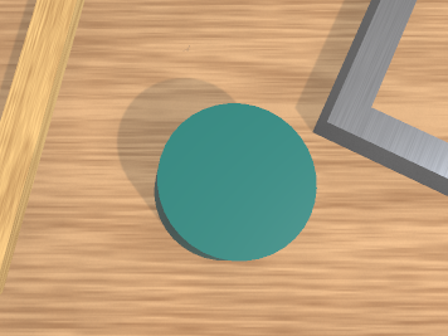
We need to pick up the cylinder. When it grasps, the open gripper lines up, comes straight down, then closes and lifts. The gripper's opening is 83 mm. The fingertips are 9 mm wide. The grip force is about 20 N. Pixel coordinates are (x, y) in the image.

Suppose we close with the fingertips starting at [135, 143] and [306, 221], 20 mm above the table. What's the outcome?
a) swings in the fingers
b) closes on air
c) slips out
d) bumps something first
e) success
e
